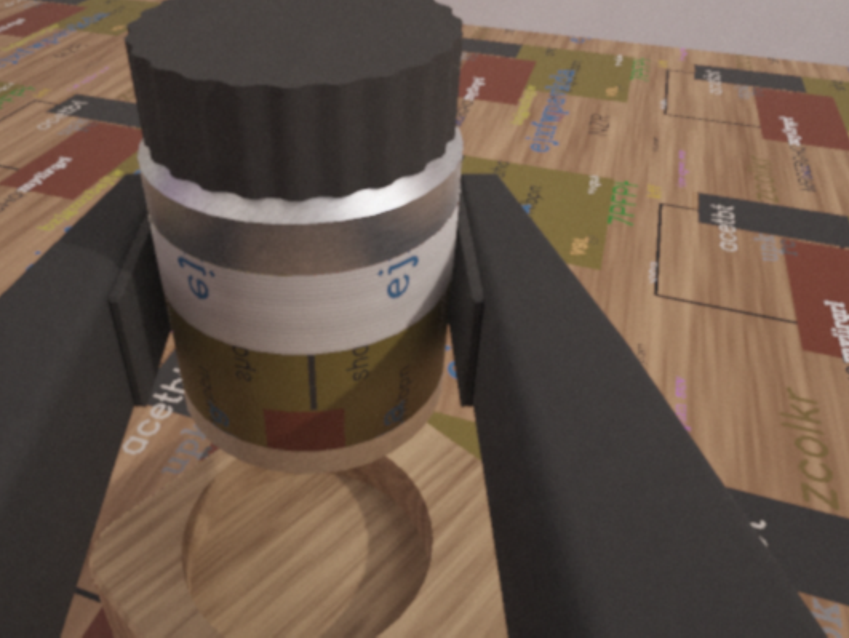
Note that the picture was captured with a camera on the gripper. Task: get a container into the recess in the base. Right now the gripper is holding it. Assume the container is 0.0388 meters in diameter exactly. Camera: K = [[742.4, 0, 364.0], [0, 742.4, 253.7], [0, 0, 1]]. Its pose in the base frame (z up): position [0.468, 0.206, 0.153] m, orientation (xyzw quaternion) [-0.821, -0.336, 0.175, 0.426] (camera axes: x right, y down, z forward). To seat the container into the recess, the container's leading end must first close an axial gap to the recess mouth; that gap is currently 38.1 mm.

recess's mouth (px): (308, 532)
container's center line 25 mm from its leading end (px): (308, 243)
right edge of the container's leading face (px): (427, 370)
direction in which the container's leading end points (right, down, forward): [0.00, 0.82, 0.58]
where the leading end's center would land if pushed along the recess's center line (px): (323, 529)
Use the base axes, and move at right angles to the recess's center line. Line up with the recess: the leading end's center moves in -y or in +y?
-y
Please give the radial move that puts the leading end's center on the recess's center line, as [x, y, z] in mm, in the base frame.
[-1.5, -2.3, 0.0]
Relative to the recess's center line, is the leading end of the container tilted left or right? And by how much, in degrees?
0°
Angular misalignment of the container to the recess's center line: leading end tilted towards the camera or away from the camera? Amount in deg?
0°
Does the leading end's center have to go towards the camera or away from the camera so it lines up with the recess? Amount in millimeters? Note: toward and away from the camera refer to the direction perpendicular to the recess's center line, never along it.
0.3 mm towards
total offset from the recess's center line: 2.7 mm
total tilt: 0°
